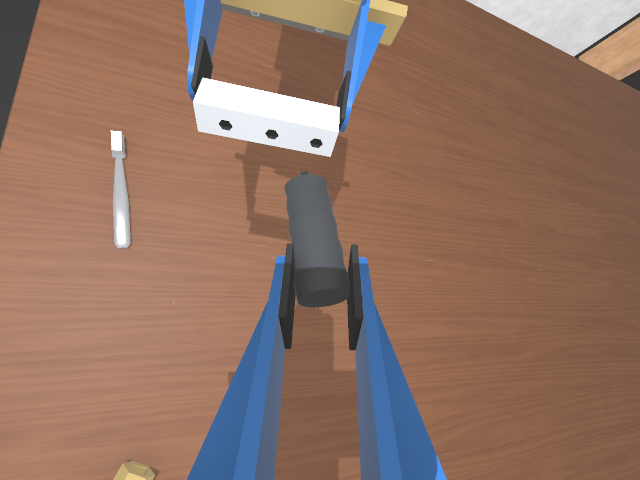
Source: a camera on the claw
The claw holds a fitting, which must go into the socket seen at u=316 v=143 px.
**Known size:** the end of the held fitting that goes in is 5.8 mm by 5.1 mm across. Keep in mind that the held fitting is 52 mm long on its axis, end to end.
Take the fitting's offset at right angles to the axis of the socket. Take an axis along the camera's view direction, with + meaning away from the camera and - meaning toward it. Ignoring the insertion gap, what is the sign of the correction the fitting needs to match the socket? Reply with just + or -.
+
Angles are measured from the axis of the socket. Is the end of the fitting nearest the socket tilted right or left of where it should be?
left
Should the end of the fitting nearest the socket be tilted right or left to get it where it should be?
right
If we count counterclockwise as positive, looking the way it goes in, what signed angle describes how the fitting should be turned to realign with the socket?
-12.8°
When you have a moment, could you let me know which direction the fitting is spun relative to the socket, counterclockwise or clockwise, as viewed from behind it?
Counterclockwise
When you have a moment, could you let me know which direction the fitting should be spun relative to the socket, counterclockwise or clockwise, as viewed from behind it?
Clockwise
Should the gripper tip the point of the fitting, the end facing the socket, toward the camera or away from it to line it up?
Toward the camera
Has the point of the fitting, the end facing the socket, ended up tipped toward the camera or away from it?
Away from it
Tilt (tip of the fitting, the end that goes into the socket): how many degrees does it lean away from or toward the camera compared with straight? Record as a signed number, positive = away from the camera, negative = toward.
9.7°
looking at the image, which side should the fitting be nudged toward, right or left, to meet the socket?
right
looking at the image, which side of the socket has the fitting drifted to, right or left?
left
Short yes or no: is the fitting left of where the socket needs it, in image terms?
Yes
